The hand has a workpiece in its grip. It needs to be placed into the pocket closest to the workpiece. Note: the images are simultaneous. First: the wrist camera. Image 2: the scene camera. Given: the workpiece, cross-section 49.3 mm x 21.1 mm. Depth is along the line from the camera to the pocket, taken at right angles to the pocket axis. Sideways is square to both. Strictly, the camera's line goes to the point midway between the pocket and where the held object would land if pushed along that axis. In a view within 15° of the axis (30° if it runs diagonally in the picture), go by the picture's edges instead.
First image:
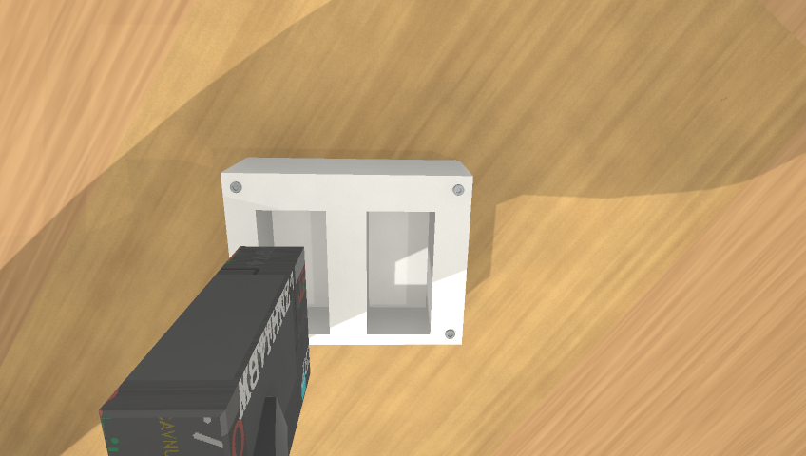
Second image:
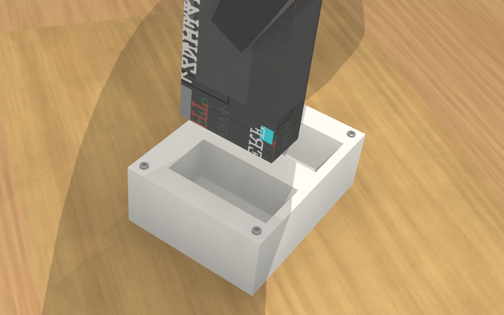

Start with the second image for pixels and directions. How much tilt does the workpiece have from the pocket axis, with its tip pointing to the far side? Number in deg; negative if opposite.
0
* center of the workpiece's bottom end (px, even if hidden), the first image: [277, 311]
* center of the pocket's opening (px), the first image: [294, 275]
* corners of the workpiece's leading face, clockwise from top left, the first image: [243, 247], [302, 248], [308, 369], [254, 370]
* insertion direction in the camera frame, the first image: [-0.03, -0.31, 0.95]
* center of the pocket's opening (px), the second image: [232, 179]
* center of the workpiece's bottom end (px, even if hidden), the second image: [238, 128]
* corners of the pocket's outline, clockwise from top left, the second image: [168, 168], [203, 139], [298, 190], [265, 223]
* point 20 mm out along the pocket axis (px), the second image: [236, 147]
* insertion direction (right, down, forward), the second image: [-0.09, 0.74, 0.66]
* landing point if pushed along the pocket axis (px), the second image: [232, 179]
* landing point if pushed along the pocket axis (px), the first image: [294, 275]
